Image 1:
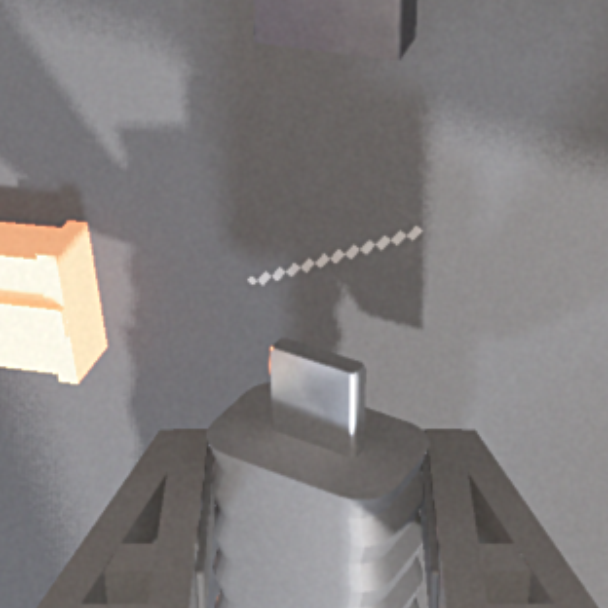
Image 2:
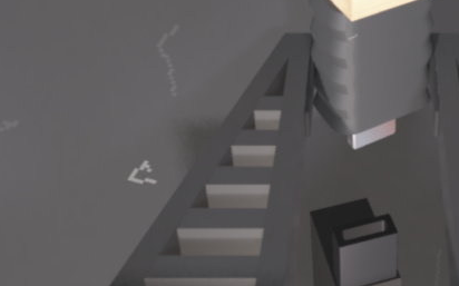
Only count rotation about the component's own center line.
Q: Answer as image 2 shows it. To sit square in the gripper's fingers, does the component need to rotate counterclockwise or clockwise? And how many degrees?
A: clockwise, 30 degrees

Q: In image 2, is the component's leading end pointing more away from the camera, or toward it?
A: away

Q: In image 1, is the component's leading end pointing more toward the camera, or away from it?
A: toward

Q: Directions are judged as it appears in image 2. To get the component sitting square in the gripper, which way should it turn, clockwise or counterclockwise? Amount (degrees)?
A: clockwise, 30 degrees

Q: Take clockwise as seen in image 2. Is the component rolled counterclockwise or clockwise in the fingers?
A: counterclockwise

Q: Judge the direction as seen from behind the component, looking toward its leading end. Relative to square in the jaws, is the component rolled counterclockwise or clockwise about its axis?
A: counterclockwise
